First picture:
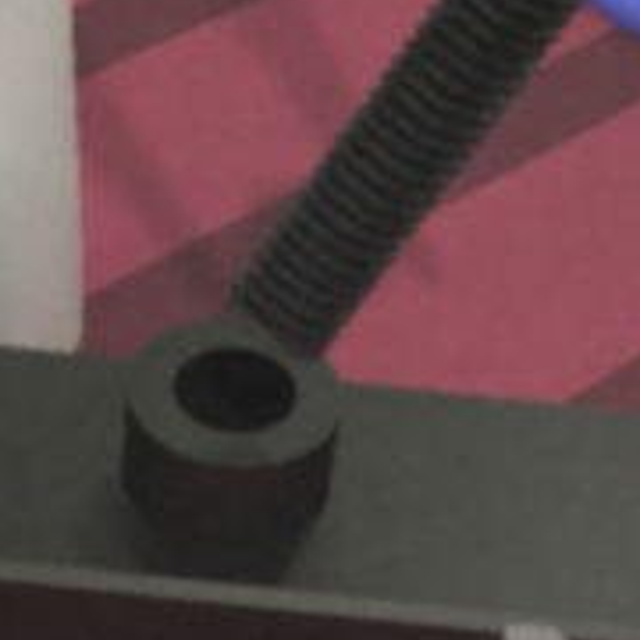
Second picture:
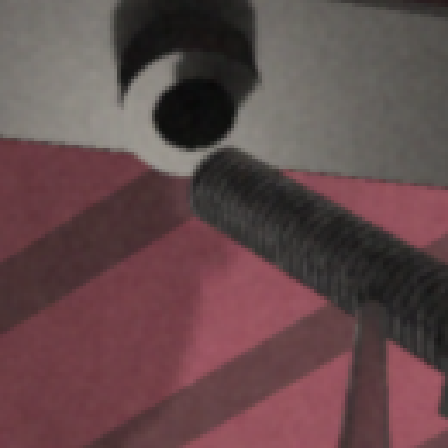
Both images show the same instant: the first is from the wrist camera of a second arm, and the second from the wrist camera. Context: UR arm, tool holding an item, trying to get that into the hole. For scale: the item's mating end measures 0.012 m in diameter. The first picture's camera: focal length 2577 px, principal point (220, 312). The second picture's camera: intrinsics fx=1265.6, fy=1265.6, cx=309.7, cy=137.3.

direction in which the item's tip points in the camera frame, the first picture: [-0.53, 0.74, 0.41]
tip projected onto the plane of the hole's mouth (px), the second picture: (210, 136)
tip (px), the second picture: (219, 183)
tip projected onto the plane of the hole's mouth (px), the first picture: (263, 416)
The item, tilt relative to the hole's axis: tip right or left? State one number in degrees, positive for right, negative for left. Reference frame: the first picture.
-27
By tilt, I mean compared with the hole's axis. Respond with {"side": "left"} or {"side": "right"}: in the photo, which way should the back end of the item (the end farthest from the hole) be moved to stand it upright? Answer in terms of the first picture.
{"side": "left"}
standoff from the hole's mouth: 13 mm
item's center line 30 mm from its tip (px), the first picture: (447, 86)
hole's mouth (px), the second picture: (194, 115)
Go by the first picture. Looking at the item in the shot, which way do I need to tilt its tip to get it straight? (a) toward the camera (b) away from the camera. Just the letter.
b
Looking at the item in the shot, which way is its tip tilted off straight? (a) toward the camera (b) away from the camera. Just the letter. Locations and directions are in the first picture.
a
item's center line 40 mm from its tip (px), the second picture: (409, 296)
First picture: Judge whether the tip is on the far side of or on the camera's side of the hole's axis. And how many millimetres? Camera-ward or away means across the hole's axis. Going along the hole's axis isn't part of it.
camera's side, 3 mm
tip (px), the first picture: (273, 324)
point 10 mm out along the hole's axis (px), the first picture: (242, 317)
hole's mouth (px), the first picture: (235, 389)
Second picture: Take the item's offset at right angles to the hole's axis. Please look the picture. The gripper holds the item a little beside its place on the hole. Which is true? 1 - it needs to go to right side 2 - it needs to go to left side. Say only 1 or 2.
2
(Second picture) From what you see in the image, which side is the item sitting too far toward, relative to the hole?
The right
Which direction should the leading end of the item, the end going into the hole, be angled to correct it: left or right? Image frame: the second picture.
right
